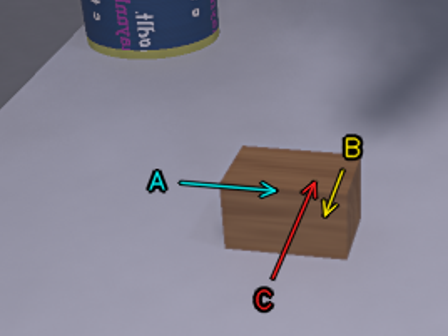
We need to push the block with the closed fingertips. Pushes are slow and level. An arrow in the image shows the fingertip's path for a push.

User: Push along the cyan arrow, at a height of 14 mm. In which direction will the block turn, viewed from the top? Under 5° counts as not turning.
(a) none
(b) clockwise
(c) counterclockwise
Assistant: b
